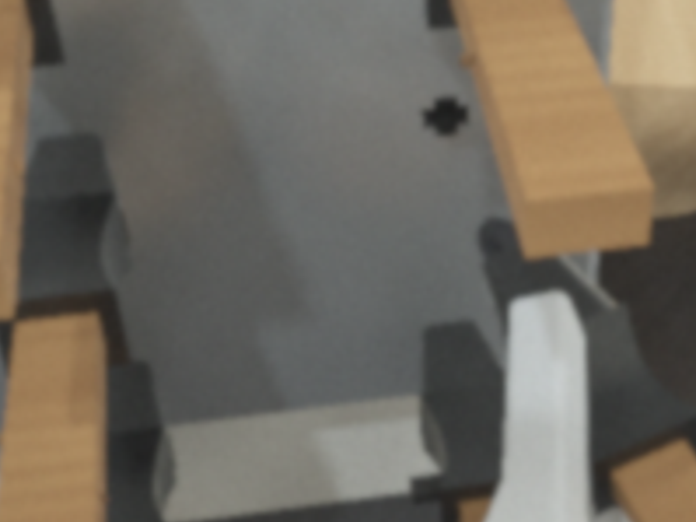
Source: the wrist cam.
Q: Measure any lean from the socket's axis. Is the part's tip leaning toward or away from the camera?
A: It's leaning toward the camera.

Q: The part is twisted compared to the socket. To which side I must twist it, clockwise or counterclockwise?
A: Clockwise

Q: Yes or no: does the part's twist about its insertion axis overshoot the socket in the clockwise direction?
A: No

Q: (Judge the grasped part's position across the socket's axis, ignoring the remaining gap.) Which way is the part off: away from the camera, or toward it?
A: away

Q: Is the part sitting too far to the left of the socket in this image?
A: No

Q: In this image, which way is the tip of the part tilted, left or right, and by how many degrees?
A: Left, 13 degrees
